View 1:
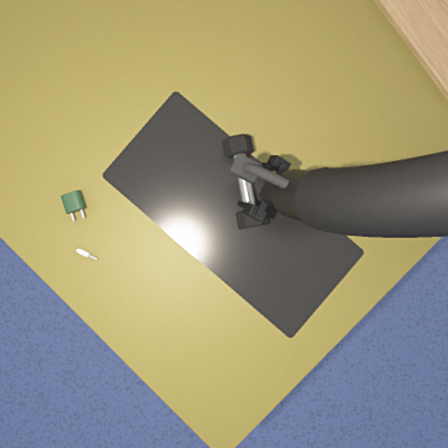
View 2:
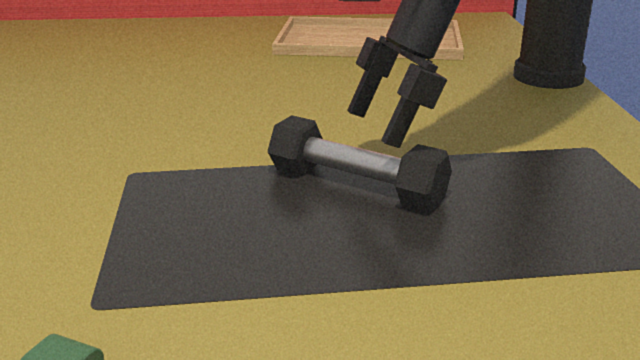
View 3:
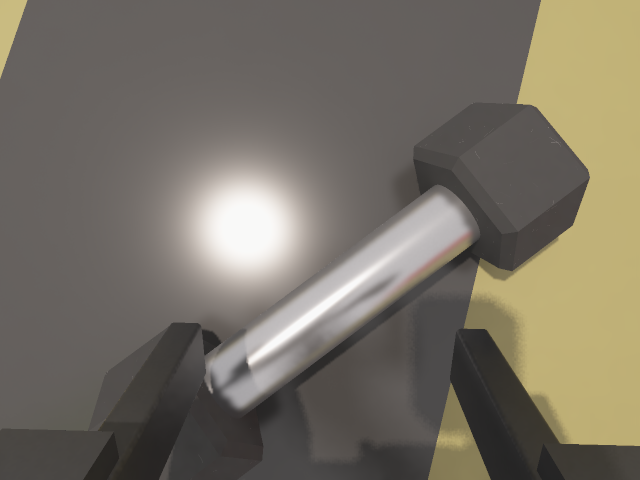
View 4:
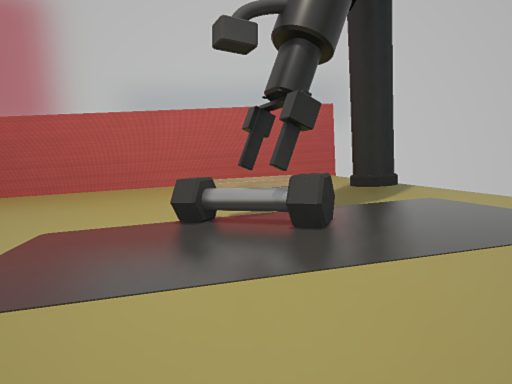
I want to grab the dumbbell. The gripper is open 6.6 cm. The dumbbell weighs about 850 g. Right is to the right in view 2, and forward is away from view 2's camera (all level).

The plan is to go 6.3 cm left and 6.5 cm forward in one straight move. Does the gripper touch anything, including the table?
No.
